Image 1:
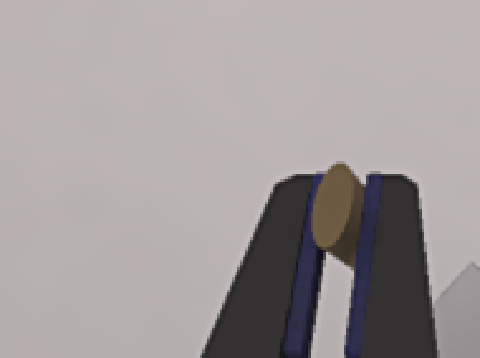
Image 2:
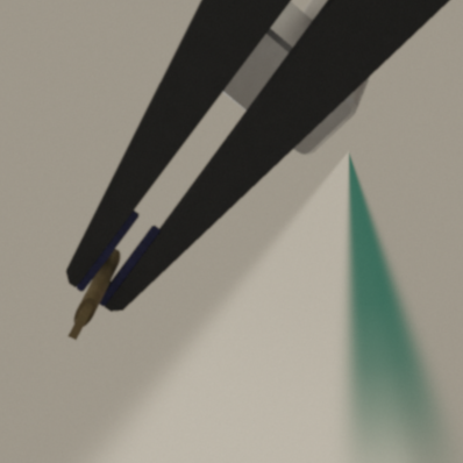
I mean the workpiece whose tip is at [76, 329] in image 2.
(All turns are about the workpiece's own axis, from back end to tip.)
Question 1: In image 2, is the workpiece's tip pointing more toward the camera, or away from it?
toward
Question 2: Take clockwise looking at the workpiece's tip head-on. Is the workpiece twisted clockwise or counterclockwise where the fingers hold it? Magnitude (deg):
9.5° counterclockwise
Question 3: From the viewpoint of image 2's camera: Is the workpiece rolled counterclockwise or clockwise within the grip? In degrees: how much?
9.5° counterclockwise
